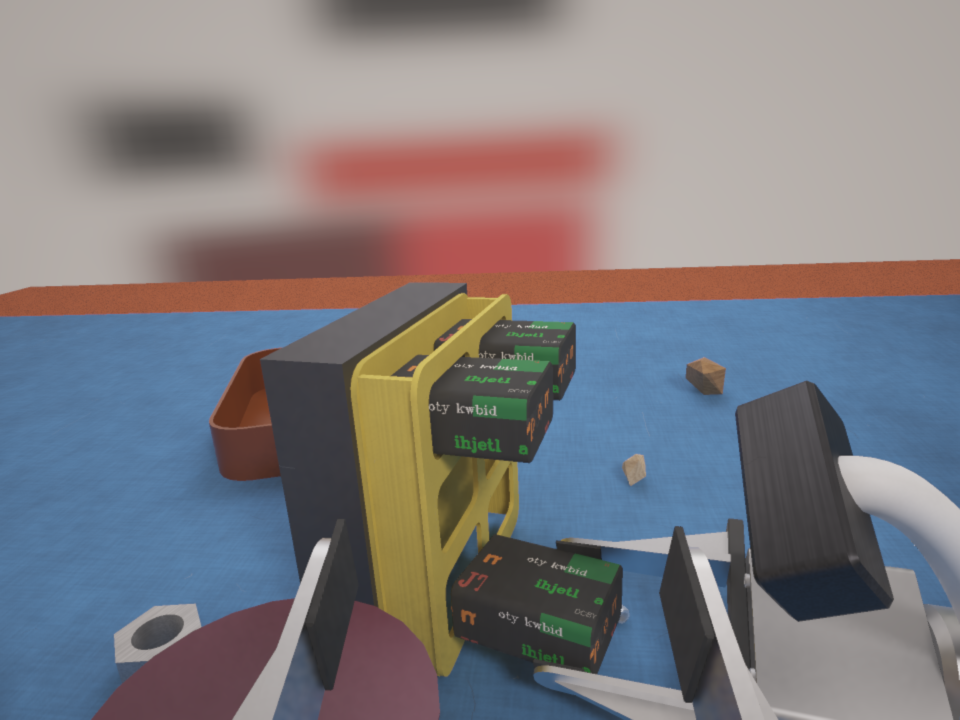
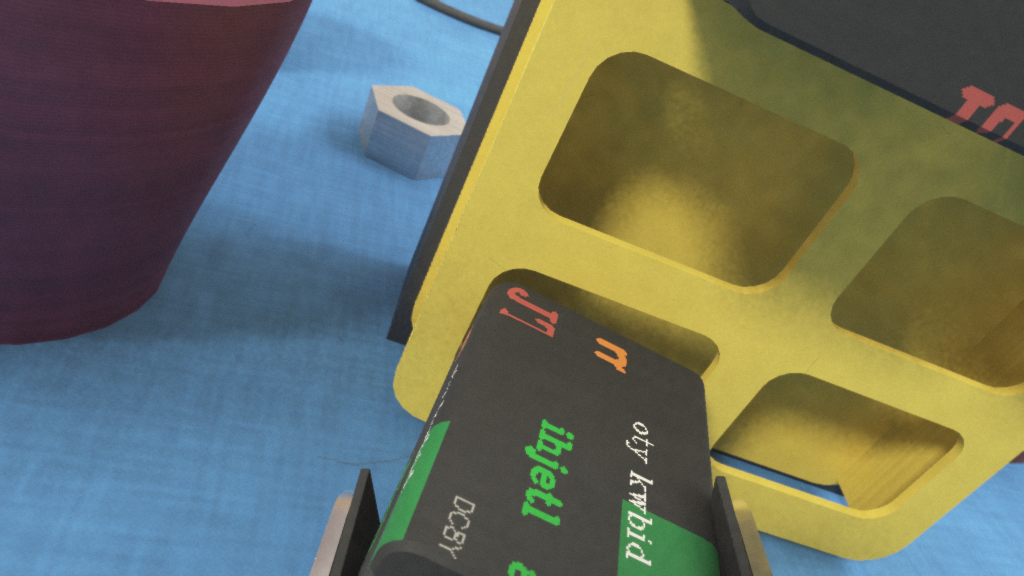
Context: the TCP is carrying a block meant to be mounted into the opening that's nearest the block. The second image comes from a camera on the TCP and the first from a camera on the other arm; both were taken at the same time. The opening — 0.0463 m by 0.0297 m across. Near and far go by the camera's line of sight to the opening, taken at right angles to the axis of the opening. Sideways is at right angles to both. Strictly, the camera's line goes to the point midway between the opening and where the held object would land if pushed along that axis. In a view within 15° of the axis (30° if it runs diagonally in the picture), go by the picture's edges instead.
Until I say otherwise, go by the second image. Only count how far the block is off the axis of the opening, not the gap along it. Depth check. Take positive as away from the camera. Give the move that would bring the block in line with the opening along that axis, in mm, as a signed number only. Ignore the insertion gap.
+1.1
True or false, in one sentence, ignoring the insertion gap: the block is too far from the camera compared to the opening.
False, it is not too far from the camera.
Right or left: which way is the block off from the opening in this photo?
It's off to the left.
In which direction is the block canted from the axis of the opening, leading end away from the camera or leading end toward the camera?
away
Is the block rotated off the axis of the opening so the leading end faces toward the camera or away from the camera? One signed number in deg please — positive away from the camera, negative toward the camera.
+5
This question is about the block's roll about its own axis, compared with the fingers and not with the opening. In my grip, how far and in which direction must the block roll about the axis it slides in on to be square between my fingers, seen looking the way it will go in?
26° counterclockwise
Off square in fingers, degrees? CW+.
+26°
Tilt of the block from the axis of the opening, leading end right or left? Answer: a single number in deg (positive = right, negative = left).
+8
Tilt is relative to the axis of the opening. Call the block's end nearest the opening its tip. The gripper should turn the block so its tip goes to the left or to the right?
So the tip goes to the left.
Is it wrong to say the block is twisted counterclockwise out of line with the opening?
Yes
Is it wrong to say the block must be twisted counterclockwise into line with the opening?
No
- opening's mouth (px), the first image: [465, 577]
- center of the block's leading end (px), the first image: [475, 582]
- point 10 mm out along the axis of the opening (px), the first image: [488, 580]
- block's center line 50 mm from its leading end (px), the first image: [590, 615]
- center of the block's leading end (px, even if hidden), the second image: [574, 375]
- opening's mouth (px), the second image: [584, 362]
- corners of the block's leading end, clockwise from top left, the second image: [502, 277], [707, 379], [638, 463], [451, 372]
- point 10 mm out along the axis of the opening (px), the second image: [587, 398]
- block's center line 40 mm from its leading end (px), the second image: [541, 553]
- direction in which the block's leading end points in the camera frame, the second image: [0.19, -0.49, 0.85]
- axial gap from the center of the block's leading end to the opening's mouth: 5.1 mm
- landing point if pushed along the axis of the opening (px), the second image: [573, 358]
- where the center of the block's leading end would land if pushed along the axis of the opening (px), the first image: [464, 580]
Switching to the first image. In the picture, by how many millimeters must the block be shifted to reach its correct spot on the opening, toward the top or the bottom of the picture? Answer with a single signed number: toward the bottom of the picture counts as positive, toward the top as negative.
-1.5 mm
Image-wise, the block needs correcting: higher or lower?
Higher
